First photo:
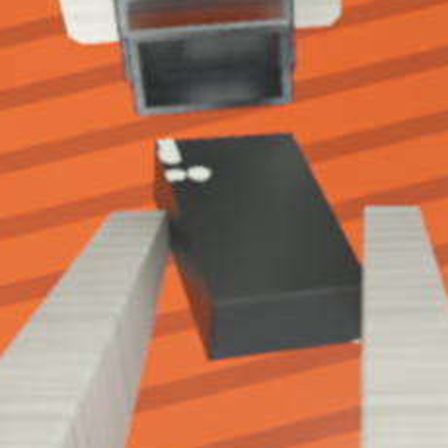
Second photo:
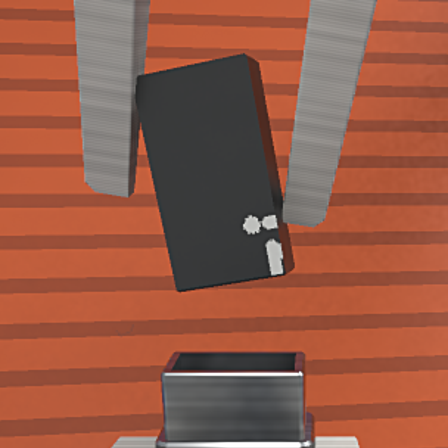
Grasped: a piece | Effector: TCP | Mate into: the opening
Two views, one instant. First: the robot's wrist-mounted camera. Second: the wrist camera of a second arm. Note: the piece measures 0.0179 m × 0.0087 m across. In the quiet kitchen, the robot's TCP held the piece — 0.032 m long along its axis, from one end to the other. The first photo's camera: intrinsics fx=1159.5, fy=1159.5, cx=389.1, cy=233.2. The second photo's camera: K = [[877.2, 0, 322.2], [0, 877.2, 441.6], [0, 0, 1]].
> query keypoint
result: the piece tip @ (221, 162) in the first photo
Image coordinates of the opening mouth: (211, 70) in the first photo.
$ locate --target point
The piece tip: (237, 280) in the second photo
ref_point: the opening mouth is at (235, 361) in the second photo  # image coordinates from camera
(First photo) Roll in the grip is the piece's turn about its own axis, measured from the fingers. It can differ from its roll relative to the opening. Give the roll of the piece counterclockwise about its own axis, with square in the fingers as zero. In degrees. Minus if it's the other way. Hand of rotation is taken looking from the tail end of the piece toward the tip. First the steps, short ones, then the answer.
Across its tip, its midline runs from (153, 167) to (287, 158)
Square in the fingers, that would run from (153, 177) to (288, 149)
So it's rolled about 9° clockwise
Answer: -9
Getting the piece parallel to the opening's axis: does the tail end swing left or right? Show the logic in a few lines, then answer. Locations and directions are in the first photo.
Tip at (221, 162)
30 mm back along its center line: (284, 311)
If it were straight, that would be at (237, 298)
The difference has a component of 45.9 px right
At about 9.15 px/mm, that's 45.9 / 9.15 = 5.0 mm
Its tail end leans asin(5.0 / 30) = 10° that way, so its tip points left
Answer: left
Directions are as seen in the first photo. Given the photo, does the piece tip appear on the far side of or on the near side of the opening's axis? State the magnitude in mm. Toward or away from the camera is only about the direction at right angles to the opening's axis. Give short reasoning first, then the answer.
The first photo: tip at (221, 162), opening at (211, 70)
The second photo: tip at (237, 280), opening at (235, 361)
Let g be the gap along the axis, d the offset away from the first photo's camera, and s the offset to the right in the first photo
s ≈ -0.1 mm
In the first photo it looks 11.9 mm out along the axis: 0.43 g + 0.9 d = 11.9
In the second photo it looks 12.9 mm out along the axis: 0.96 g + 0.28 d + 0.02 s = 12.9
Solving: g = 11.1 mm, d = 7.9 mm
Answer: far side, 7.9 mm
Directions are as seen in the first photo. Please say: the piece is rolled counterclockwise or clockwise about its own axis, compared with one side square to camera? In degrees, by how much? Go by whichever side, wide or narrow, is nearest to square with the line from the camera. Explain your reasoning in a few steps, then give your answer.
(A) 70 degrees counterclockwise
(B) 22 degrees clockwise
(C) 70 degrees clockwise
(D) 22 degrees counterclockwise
Across its tip, its midline runs from (153, 167) to (287, 158)
Square to the camera, that would run from (157, 189) to (285, 136)
So it's rolled about 22° clockwise
Answer: B
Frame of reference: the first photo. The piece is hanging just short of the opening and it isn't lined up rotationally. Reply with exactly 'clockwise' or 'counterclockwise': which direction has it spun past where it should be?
clockwise
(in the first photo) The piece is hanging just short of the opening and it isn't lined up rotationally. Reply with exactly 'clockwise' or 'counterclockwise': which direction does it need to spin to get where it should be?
counterclockwise
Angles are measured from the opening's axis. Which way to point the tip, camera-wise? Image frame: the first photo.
Away from the camera.
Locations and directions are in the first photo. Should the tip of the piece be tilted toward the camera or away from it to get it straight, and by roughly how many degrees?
Away from the camera, 6°
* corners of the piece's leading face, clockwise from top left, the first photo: (153, 138), (291, 130), (284, 185), (152, 195)
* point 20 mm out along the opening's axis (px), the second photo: (230, 232)
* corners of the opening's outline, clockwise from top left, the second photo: (180, 353), (296, 353), (294, 370), (170, 370)
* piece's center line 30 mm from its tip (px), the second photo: (198, 83)
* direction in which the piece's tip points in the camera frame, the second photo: [0.17, 0.95, 0.27]
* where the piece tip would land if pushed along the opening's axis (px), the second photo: (239, 348)
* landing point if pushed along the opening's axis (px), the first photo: (217, 122)
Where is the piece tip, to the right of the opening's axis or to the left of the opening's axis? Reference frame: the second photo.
right
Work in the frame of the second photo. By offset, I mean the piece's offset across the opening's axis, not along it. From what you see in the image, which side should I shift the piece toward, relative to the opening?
The left
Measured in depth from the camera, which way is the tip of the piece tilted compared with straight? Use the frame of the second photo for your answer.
Toward the camera
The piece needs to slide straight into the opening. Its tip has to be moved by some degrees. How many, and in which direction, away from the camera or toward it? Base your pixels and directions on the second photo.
6 degrees, away from the camera.
